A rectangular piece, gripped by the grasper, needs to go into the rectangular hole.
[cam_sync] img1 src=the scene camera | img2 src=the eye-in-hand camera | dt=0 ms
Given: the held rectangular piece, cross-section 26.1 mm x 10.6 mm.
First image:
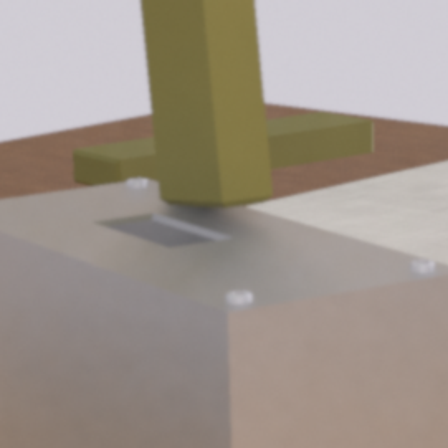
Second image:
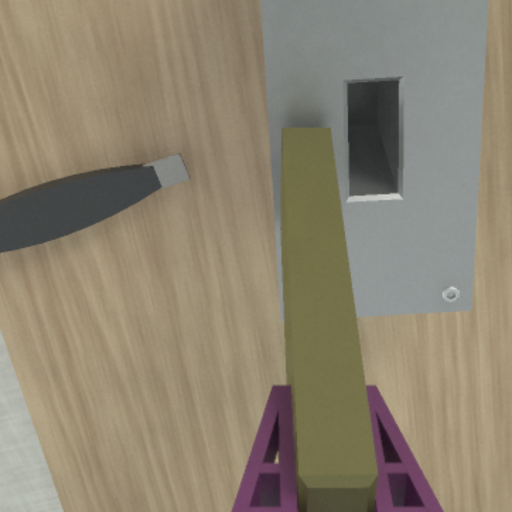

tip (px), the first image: (216, 203)
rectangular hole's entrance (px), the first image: (161, 229)
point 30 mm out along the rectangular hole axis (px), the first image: (155, 66)
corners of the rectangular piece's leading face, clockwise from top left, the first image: (168, 204), (206, 199), (265, 202), (225, 208)
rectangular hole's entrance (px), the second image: (373, 141)
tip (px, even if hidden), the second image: (304, 176)
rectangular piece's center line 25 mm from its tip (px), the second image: (309, 238)
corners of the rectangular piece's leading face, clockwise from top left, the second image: (287, 129), (324, 129), (320, 220), (285, 221)
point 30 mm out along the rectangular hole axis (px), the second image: (389, 195)
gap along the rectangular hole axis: 1.8 mm
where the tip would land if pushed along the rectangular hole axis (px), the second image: (304, 173)
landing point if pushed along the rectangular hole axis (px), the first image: (216, 213)
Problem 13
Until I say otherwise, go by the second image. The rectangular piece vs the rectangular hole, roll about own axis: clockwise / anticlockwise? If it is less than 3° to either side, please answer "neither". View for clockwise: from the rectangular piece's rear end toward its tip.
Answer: clockwise
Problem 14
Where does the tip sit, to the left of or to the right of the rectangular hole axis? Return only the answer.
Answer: left
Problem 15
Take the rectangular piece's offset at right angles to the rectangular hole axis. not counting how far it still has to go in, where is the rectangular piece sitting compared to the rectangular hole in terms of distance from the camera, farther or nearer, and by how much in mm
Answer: farther, 4.3 mm
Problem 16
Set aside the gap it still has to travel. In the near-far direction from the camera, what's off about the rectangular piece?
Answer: It's too far from the camera.
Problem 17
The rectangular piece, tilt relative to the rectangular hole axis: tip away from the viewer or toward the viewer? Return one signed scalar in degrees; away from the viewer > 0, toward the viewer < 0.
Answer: -7.6
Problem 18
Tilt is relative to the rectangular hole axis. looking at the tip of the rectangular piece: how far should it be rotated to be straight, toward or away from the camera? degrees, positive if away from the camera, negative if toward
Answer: +7.6°
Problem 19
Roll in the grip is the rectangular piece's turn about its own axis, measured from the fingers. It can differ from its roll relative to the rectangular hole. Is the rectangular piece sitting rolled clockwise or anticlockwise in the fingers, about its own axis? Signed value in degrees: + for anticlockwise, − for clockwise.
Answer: 0.0
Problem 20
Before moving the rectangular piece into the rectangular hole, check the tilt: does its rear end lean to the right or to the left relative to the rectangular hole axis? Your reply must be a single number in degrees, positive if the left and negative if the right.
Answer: +1.2
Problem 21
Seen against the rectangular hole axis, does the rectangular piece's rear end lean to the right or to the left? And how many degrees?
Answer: 1.2° left
